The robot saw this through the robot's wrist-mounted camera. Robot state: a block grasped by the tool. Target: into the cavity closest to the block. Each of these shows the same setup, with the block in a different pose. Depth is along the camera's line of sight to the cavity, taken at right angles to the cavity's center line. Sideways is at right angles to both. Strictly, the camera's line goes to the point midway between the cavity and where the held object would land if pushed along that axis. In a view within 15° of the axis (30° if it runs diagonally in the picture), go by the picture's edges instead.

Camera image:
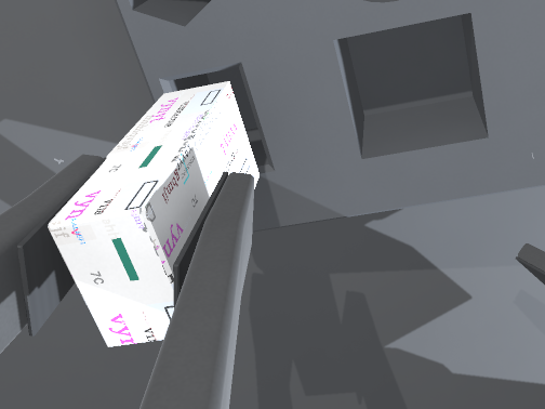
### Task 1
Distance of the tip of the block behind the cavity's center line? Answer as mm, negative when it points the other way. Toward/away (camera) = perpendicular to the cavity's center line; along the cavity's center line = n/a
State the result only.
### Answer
0.0

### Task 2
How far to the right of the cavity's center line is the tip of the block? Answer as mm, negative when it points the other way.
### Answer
0.0

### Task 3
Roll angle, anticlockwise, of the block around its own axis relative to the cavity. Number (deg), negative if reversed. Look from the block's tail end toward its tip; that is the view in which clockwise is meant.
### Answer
0

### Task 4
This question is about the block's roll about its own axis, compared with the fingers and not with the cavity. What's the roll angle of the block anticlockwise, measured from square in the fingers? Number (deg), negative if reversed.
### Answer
18

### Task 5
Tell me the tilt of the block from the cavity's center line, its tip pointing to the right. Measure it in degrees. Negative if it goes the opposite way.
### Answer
0
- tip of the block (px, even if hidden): (213, 134)
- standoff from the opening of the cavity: 6.4 mm

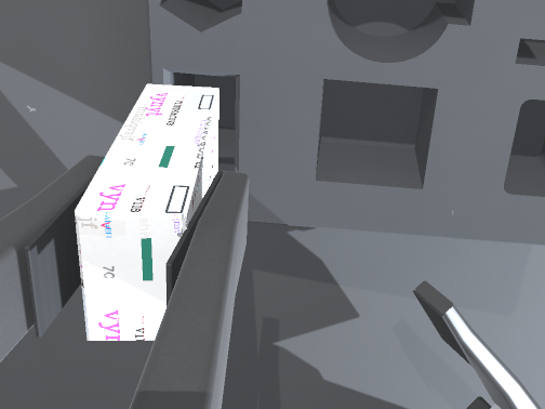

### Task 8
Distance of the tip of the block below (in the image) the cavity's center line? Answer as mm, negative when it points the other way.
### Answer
-9.3

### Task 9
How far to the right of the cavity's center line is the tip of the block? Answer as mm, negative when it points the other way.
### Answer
2.7

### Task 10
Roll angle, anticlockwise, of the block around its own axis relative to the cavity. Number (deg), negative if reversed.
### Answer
-1

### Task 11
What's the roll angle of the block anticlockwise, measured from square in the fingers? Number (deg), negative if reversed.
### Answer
0

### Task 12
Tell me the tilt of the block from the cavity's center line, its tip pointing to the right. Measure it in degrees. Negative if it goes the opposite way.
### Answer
-7
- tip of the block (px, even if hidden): (184, 133)
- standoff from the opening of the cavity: 31.2 mm

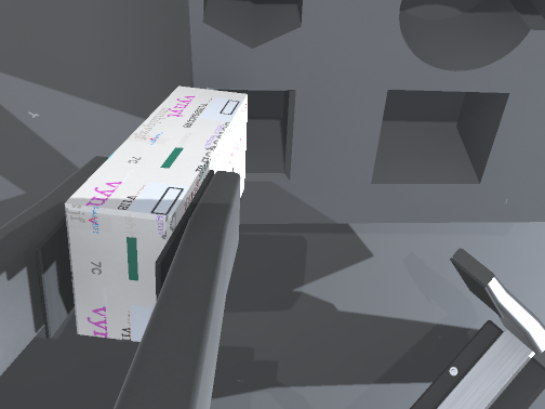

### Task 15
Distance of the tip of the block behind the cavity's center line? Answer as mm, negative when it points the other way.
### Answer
-3.5

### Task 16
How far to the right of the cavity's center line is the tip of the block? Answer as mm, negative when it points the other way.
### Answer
-12.4

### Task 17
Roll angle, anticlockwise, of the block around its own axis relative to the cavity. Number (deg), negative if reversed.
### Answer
0

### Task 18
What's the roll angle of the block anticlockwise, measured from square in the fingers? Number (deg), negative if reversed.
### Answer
0

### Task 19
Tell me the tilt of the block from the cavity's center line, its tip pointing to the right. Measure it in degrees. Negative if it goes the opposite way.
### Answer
12
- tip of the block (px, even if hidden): (213, 138)
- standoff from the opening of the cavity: 5.9 mm

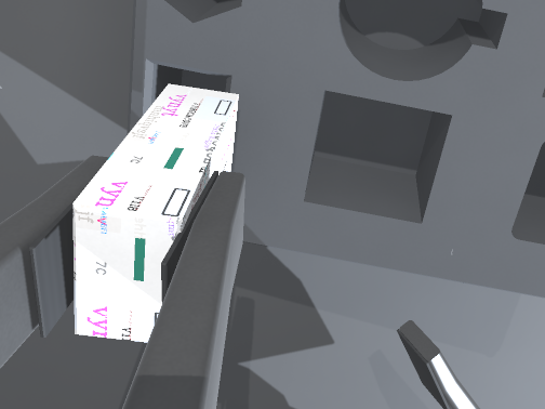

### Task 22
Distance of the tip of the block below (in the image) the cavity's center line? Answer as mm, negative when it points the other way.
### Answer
1.4

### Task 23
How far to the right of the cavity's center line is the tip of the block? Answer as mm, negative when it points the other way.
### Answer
7.7

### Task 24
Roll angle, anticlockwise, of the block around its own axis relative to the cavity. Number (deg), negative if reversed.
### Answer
1

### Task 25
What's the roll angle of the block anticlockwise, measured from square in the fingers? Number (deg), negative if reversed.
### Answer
-4

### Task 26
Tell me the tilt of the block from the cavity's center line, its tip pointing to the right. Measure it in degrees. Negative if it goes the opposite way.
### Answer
-3
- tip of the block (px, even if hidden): (200, 136)
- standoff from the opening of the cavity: 7.5 mm

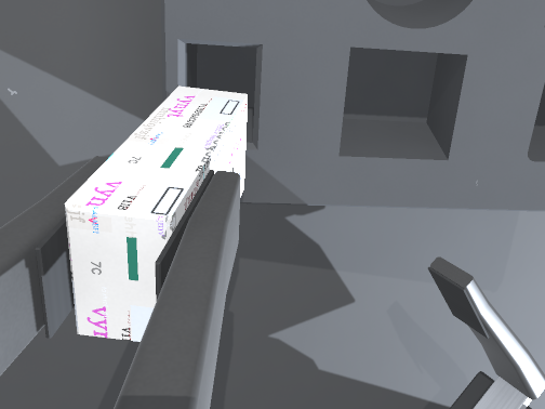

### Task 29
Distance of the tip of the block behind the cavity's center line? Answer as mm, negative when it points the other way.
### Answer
6.6

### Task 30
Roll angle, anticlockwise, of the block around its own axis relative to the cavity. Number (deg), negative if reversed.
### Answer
0

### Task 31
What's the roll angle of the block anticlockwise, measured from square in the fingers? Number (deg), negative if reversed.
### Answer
0

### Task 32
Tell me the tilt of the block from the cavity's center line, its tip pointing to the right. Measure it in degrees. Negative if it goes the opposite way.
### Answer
10
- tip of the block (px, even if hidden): (213, 138)
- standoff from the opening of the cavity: 19.7 mm

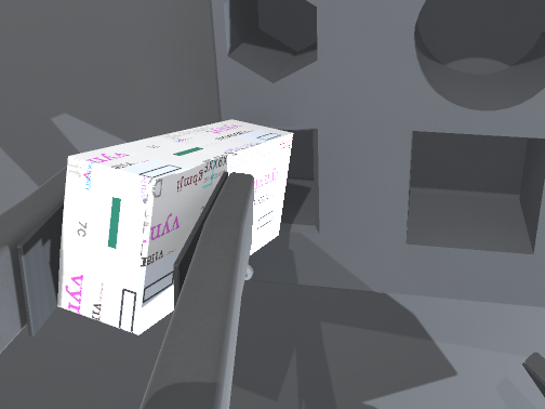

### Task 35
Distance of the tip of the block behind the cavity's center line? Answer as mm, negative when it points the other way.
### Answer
-2.1

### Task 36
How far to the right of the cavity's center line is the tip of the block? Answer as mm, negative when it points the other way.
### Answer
-6.9

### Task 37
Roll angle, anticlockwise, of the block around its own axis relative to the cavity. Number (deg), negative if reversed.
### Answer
-6

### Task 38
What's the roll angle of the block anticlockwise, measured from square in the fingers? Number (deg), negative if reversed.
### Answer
-3

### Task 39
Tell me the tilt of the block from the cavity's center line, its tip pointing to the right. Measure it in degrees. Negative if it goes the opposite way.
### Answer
16
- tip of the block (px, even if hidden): (256, 176)
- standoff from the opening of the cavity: 7.4 mm

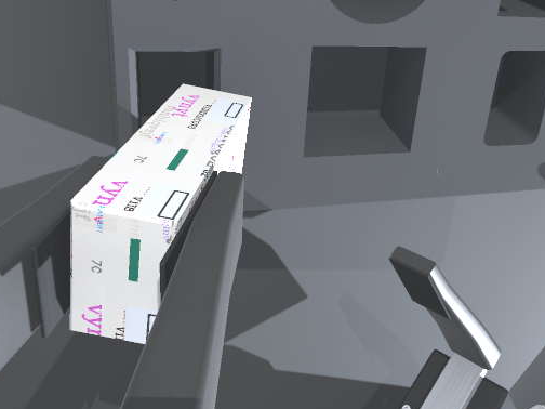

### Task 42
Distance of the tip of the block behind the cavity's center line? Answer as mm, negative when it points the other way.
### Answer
8.6

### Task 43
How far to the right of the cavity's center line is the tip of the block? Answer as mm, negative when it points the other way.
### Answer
10.0

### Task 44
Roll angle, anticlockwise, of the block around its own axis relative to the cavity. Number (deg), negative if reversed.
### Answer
-5

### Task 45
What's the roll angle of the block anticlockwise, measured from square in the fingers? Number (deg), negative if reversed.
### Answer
-5

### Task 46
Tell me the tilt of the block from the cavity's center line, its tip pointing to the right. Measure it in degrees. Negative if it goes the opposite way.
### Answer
20
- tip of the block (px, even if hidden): (212, 138)
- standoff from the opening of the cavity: 9.9 mm
